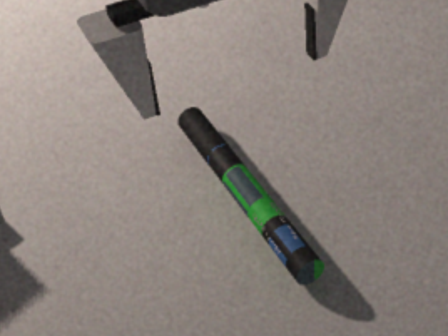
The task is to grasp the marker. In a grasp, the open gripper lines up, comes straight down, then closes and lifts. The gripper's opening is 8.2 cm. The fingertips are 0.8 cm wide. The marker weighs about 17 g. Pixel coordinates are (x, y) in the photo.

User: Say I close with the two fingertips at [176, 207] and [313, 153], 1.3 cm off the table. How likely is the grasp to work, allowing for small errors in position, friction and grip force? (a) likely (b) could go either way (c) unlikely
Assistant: b
